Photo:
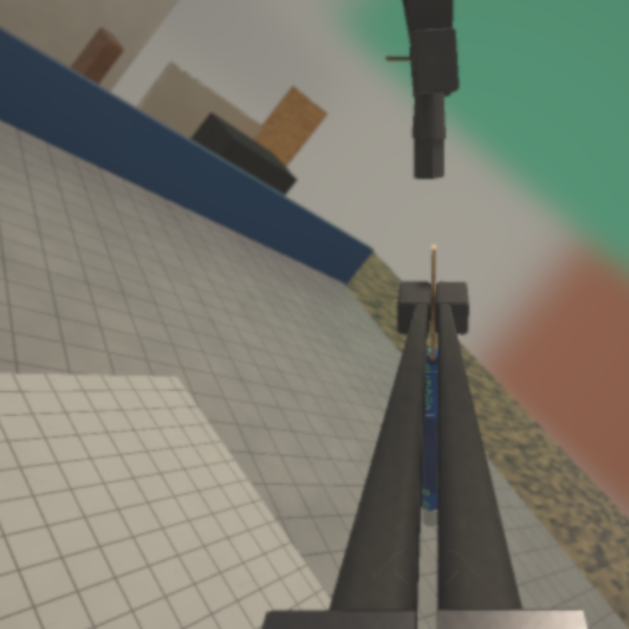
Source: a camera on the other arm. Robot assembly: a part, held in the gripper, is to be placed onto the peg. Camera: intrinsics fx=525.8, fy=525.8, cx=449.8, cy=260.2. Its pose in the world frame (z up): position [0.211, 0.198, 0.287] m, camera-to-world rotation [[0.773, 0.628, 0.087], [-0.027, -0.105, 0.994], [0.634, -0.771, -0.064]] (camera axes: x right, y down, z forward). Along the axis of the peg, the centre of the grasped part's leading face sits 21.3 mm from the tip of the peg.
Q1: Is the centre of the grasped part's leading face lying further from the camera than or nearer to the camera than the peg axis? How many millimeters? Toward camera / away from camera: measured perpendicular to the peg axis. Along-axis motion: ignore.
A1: Can't tell exactly from this view: somewhere between 16.0 mm nearer and 5.0 mm nearer. A closer look or another angle would help.
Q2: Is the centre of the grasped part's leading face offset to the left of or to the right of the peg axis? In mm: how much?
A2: left, 1.6 mm
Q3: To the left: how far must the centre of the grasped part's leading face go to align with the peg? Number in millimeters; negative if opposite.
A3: -1.6
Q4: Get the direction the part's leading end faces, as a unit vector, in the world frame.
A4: [0.62, 0.12, -0.78]
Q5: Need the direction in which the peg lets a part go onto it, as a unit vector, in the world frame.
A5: [0.62, 0.12, -0.78]
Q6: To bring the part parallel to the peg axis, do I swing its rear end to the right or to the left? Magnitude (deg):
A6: 0°
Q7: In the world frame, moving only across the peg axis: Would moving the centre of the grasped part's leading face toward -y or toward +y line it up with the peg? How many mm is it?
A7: Unclear from this view: probably between 2.0 mm -y and 9.0 mm +y. A closer look or another angle would help.
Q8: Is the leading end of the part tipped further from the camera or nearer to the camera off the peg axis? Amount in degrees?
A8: 0°
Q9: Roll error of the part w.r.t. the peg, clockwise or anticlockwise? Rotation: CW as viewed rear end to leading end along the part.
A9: clockwise
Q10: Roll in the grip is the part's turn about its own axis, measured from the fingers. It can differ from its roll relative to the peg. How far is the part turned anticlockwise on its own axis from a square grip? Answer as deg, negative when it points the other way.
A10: -22
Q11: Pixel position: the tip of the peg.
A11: [433, 246]
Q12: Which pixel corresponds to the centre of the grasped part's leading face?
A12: [429, 178]
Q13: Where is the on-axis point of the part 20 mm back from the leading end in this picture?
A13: [429, 104]
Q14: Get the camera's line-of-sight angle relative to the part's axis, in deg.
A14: 86°
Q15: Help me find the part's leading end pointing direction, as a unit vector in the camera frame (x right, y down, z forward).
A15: [-0.02, 0.97, 0.22]
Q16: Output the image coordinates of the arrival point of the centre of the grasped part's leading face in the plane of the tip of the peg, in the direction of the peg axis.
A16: [428, 251]
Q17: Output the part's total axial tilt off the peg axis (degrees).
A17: 0°
